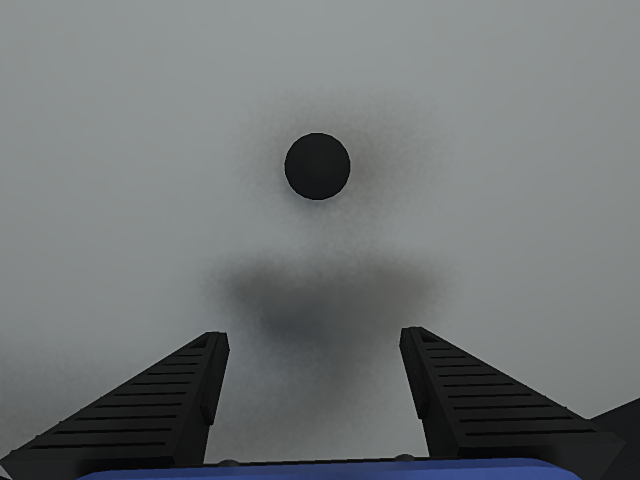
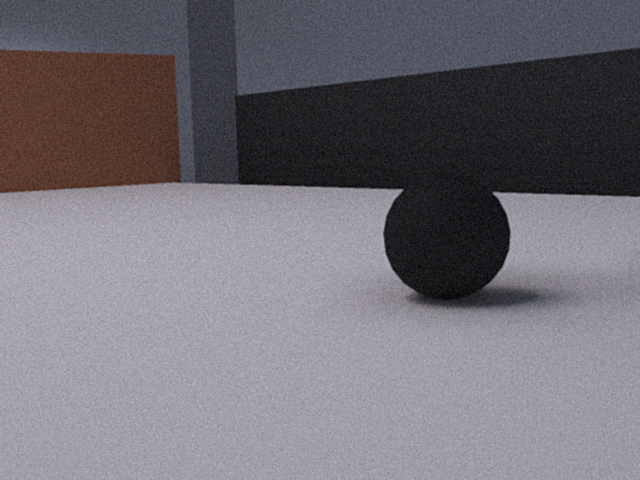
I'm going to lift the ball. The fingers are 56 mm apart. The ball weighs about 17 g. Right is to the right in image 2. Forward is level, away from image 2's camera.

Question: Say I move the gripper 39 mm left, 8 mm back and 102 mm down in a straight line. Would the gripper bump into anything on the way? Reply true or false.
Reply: false
